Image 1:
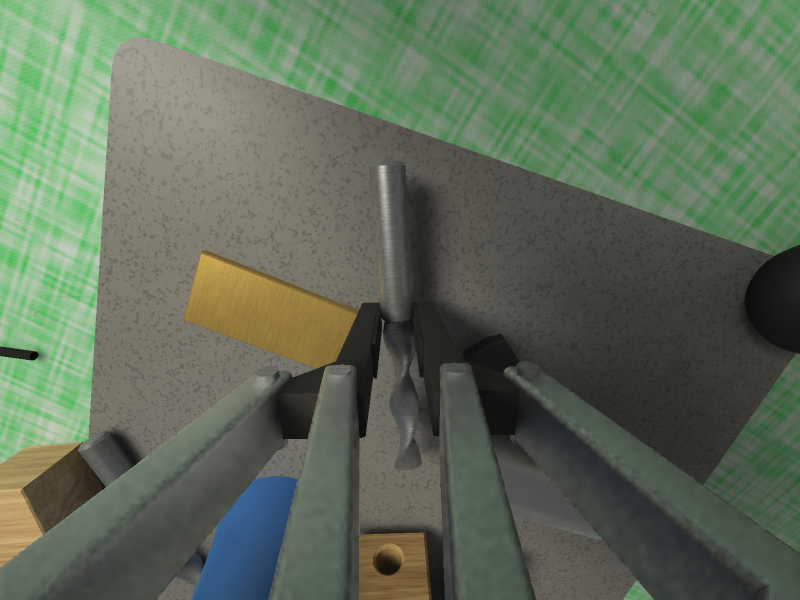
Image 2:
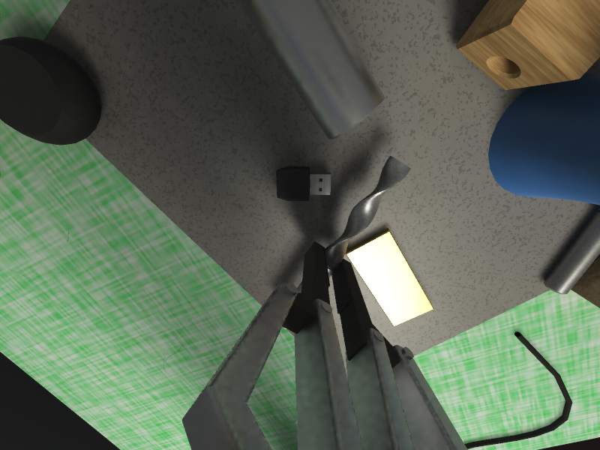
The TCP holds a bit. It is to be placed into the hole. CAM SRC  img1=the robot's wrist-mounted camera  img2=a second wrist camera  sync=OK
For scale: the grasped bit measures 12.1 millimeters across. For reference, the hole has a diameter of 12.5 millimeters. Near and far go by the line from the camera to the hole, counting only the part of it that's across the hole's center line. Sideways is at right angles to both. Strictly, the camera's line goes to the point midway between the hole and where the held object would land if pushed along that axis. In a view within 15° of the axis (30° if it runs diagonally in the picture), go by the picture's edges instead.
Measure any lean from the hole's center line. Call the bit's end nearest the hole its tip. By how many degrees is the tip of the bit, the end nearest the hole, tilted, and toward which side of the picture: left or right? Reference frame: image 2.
1.9° to the left

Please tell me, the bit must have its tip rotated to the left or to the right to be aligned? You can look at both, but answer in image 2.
To the right.

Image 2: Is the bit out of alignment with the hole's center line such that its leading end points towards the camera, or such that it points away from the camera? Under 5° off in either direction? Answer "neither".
neither

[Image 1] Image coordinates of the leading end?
(408, 465)

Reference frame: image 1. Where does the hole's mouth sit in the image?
(388, 558)

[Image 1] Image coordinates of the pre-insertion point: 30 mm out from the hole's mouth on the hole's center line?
(386, 509)

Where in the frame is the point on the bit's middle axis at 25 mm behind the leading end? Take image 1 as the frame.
(404, 414)

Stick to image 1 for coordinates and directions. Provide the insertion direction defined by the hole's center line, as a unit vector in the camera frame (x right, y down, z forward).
[0.03, 0.96, 0.29]

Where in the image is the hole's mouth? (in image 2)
(503, 67)

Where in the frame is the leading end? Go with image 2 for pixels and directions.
(400, 162)

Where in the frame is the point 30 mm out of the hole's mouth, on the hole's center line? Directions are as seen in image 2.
(451, 130)

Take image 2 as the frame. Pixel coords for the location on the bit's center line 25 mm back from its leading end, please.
(370, 203)

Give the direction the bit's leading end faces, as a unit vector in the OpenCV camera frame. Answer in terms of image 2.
[0.50, -0.79, -0.35]

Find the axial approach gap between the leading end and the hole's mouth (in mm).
53.6

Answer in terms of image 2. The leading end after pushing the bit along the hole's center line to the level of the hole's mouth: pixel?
(485, 52)

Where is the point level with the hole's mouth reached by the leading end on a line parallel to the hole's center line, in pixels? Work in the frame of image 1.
(410, 558)
